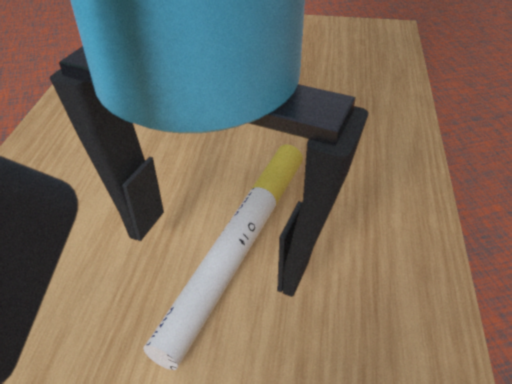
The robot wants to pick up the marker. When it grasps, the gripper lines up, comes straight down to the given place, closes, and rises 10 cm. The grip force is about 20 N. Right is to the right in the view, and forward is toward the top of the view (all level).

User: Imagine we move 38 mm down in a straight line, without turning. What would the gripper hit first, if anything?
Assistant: The table
